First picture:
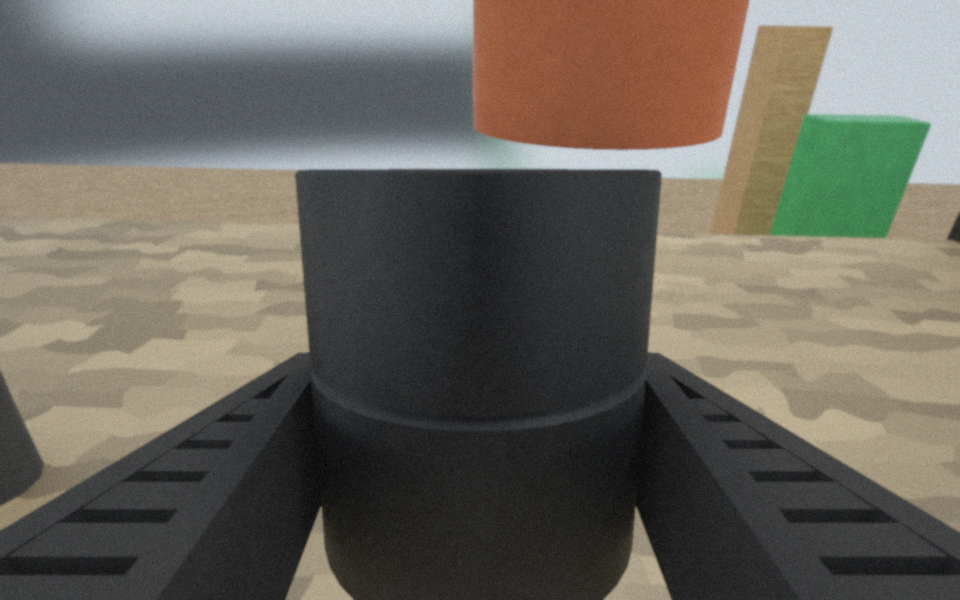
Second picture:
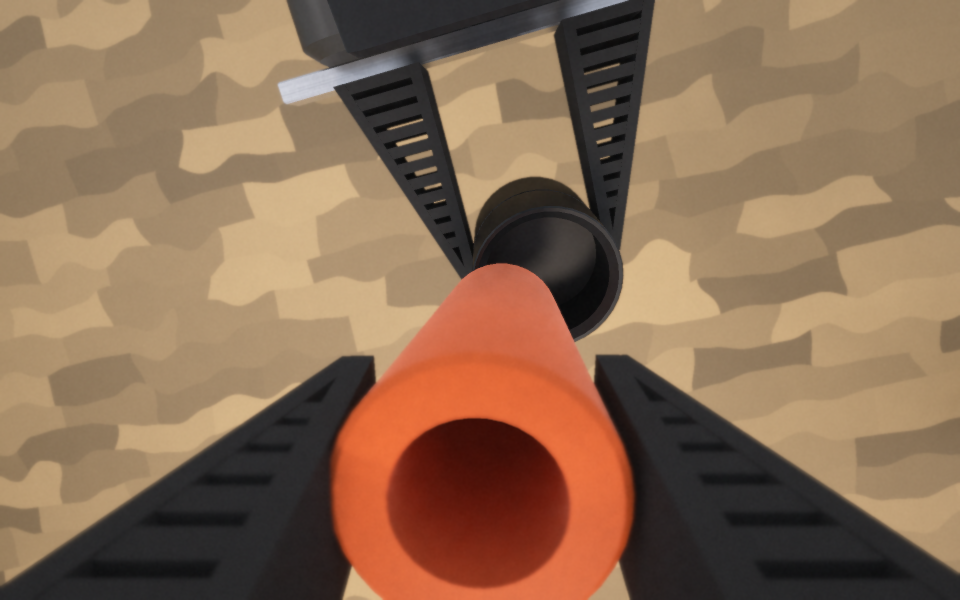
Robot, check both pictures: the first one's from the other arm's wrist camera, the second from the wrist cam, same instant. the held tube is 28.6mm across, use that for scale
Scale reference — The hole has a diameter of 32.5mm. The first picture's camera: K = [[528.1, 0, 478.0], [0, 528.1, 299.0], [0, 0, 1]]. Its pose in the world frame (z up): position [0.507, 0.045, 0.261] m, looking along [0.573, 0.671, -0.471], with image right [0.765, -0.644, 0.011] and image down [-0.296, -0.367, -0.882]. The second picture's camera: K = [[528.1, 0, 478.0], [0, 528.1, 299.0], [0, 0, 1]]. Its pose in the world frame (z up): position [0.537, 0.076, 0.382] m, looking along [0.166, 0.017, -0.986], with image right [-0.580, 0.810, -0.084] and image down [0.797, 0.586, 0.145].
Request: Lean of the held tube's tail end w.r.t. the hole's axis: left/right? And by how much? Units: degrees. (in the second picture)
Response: 1° left

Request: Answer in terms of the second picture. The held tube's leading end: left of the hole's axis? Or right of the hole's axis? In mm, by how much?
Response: 13.4 mm left

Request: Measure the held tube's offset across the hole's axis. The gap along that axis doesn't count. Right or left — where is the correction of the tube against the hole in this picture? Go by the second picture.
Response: Right

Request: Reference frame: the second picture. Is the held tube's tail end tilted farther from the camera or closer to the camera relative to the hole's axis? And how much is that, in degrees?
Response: 14° closer

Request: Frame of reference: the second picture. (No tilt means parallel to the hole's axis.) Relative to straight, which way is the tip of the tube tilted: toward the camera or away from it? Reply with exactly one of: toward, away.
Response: away

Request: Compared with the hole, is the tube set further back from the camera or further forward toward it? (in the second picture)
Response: Further back
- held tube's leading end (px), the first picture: (593, 125)
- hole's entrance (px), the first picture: (478, 169)
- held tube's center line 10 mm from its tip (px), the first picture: (602, 31)
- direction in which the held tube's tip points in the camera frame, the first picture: [0.00, 0.89, 0.46]
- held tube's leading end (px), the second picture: (501, 319)
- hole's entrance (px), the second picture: (547, 281)
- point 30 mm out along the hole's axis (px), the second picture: (564, 332)
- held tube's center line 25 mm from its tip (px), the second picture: (498, 343)
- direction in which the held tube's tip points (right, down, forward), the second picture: [0.07, -0.16, 0.99]
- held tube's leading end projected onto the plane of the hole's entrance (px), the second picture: (500, 311)
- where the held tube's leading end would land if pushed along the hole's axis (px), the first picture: (591, 170)

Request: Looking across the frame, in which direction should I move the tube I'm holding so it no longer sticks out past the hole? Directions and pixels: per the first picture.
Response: To the left.

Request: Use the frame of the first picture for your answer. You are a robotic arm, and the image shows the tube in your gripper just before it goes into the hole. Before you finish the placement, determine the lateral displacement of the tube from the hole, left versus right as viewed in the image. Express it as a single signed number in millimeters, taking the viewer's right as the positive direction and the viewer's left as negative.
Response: +13.1 mm
